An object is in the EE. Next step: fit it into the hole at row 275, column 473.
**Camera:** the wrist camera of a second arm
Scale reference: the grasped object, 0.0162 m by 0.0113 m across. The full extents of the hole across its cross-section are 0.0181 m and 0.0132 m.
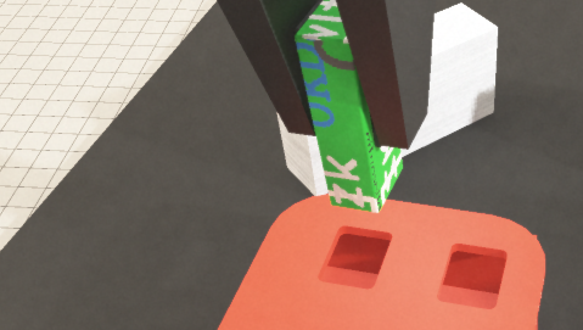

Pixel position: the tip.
(367, 186)

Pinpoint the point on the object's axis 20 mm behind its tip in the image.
(355, 111)

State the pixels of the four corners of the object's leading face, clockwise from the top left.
(358, 162), (401, 168), (377, 213), (332, 205)

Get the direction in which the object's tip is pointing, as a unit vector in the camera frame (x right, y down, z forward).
[0.06, 0.70, 0.71]

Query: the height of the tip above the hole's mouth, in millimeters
15.5

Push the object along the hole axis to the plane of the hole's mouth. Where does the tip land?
(372, 235)

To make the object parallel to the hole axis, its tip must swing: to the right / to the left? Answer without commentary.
left

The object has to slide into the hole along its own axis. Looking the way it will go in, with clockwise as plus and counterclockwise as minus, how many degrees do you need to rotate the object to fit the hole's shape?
-4.7°

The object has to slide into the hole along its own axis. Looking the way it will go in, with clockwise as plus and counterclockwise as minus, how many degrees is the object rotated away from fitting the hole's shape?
+4.7°

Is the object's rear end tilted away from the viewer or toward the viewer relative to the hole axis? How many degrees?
1.8 degrees away

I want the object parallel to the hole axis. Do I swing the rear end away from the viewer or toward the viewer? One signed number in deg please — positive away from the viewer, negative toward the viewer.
-1.8

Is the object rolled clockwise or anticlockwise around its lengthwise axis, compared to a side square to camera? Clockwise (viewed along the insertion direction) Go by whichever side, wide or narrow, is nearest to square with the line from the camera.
clockwise

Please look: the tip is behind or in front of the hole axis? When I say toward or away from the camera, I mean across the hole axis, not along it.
behind

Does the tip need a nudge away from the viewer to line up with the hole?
no

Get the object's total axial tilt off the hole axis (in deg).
3.7
